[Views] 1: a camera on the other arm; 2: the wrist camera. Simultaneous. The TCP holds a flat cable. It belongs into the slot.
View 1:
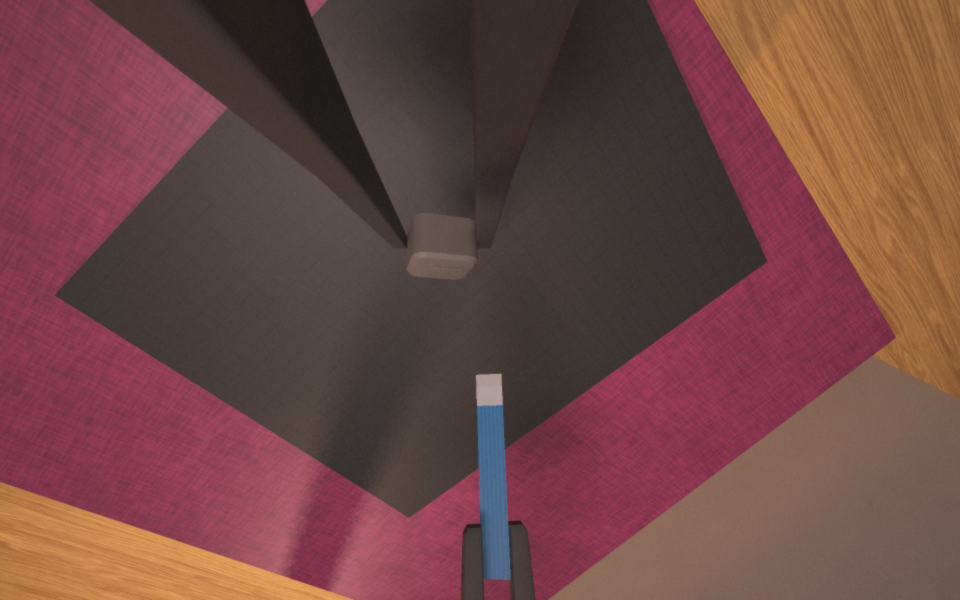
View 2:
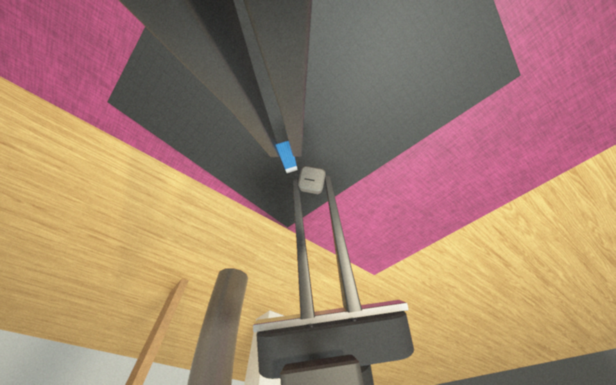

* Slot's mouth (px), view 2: [309, 179]
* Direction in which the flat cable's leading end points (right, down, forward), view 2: [0.01, 0.18, 0.98]
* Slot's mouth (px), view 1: [447, 268]
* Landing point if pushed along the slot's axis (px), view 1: [484, 266]
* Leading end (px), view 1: [488, 374]
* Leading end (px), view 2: [292, 171]
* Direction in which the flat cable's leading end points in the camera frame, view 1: [-0.03, -0.96, 0.28]
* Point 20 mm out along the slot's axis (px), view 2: [309, 174]
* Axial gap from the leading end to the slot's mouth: 38.5 mm
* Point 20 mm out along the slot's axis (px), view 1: [448, 321]
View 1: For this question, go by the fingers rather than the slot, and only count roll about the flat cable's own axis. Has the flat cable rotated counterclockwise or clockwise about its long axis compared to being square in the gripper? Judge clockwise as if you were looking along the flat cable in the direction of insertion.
Counterclockwise
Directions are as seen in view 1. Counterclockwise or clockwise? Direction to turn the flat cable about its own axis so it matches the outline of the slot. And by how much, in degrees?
28.6° clockwise
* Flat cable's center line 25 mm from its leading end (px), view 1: [491, 454]
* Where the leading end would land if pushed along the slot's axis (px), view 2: [295, 181]
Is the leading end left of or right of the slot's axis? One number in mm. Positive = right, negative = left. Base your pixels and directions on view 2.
-13.3
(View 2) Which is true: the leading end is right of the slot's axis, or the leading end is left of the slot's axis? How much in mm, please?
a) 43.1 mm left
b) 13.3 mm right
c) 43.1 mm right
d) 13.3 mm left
d
